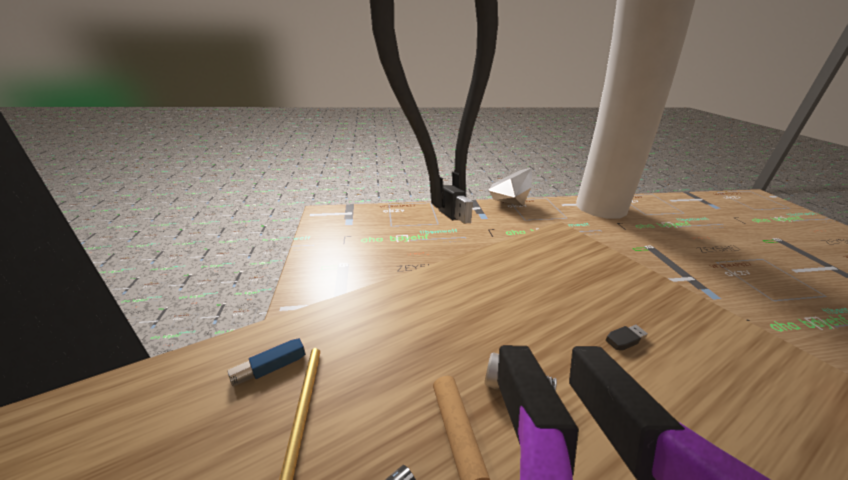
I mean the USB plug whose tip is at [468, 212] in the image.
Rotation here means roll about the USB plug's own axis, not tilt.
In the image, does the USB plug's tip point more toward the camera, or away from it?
toward

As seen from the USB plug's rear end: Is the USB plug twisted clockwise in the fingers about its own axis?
no
